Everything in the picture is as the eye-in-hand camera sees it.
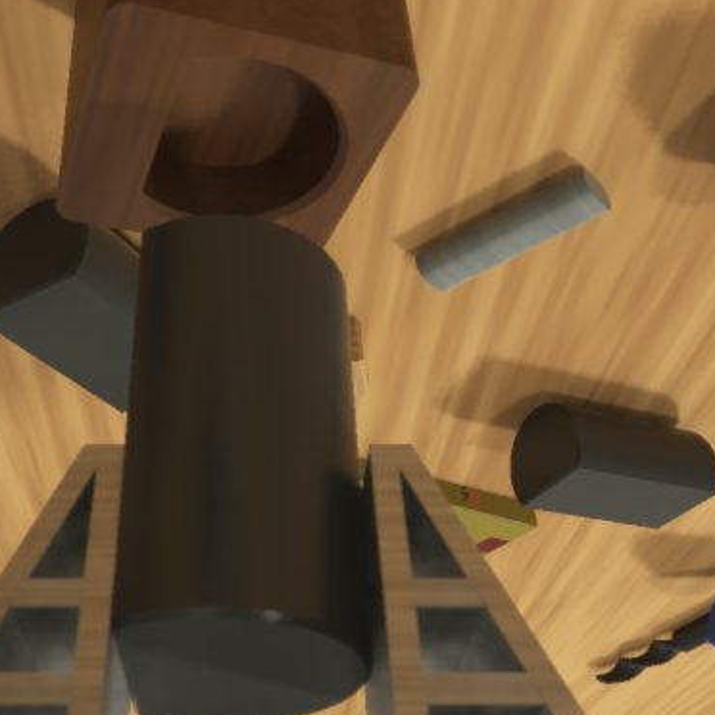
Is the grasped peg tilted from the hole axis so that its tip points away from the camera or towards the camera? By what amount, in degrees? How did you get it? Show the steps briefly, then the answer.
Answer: Tip at (221, 297)
30 mm back along its center line: (216, 551)
If it were straight, that would be at (225, 558)
The difference has a component of 7.0 px towards the camera
At about 4.23 px/mm, that's 7.0 / 4.23 = 1.7 mm
Its back end leans asin(1.7 / 30) = 3° that way, so its tip points away from the camera
Final answer: Away, 3°
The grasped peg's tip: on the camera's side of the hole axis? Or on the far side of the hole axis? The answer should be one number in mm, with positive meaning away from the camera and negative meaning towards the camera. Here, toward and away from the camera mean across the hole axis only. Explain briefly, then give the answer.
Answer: Tip at (221, 297), hole at (226, 150)
Gap along the axis ≈ 23.1 mm
Pushed straight in, it lands at (219, 142)
Its miss has a component of 7.6 px towards the camera
Scale that way ≈ 5.82 px/mm
Offset = 7.6 / 5.82 = 1.3 mm
Final answer: -1.3
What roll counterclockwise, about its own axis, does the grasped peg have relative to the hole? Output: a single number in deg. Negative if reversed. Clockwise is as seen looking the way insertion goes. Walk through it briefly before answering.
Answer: Across its tip, its midline runs from (129, 297) to (313, 297)
Matched to the hole, that would run from (131, 279) to (308, 314)
So it's rolled about 18° counterclockwise
Final answer: 18
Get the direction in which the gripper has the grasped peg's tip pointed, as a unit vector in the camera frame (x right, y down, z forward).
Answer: [0.00, -0.79, 0.61]
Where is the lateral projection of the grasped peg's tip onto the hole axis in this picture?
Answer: (229, 303)
